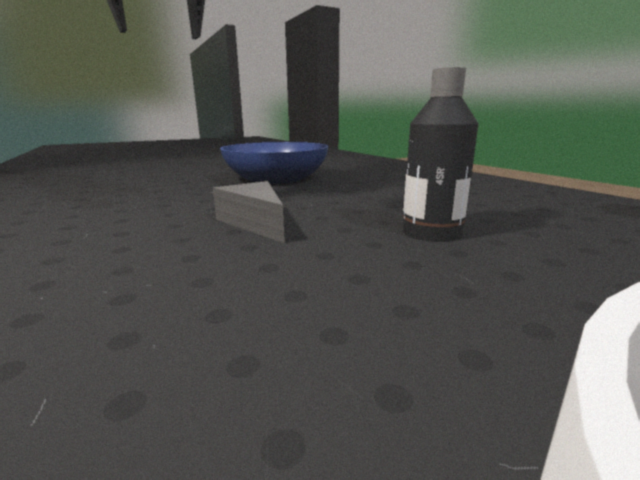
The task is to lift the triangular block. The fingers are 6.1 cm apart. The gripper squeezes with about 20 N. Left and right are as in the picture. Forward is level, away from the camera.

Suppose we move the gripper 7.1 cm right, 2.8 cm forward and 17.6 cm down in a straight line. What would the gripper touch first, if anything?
The triangular block
